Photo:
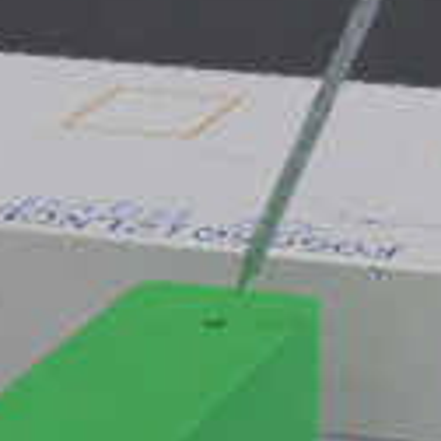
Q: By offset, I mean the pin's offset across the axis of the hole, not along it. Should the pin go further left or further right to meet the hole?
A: left

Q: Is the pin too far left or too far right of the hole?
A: right

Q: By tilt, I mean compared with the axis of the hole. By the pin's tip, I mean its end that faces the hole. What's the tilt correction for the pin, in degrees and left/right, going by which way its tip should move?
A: 22° right

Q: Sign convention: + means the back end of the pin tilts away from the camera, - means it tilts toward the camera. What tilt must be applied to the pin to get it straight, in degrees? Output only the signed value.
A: +7

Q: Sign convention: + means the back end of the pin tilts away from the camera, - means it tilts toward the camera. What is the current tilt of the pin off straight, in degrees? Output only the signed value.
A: -7
